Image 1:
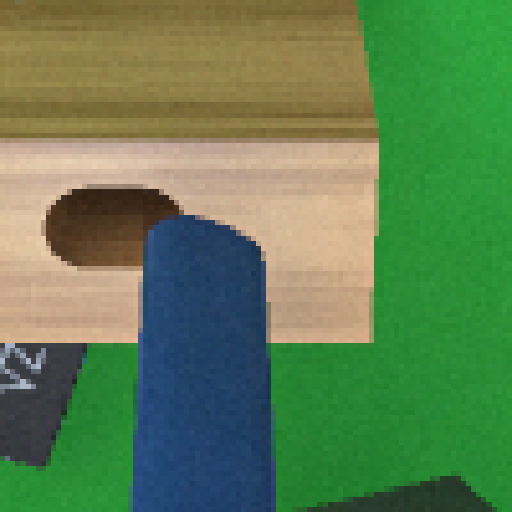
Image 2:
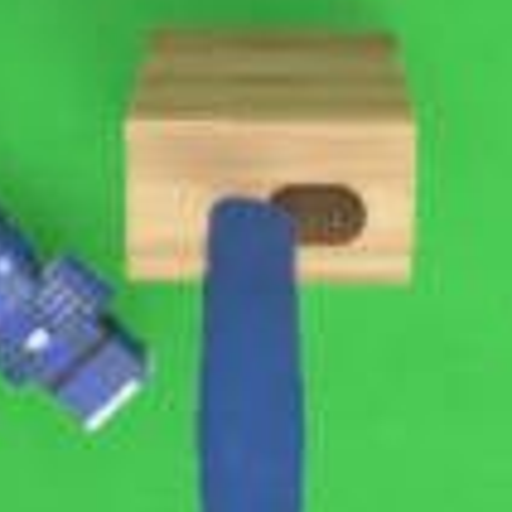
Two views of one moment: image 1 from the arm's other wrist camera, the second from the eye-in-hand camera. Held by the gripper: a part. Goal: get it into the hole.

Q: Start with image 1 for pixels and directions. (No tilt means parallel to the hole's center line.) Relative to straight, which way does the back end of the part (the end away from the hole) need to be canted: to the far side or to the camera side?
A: Far side
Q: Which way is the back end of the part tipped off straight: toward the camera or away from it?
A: The back end is tipped toward the camera.
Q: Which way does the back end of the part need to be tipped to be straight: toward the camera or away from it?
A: The back end needs to be tipped away from the camera.
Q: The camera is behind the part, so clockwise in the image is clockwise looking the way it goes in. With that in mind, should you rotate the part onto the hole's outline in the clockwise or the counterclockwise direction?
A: Rotate it in the counterclockwise direction.
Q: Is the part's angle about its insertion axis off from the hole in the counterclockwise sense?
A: No.
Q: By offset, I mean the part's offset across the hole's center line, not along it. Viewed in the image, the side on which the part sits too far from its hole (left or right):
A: Right
